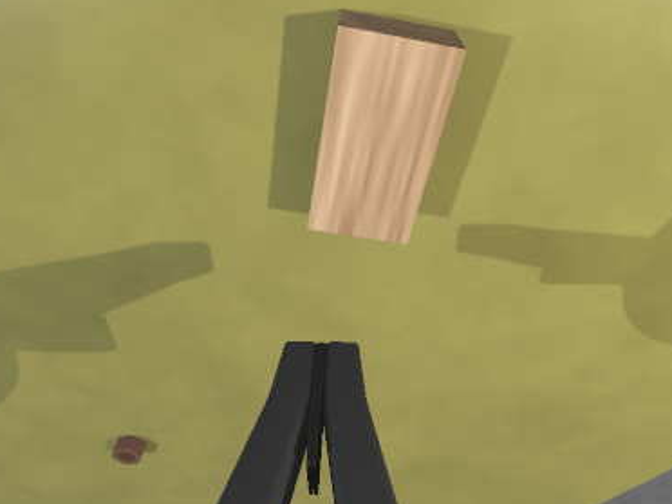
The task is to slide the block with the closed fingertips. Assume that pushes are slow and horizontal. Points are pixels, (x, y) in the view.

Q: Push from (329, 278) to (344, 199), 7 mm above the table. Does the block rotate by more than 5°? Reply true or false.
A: false
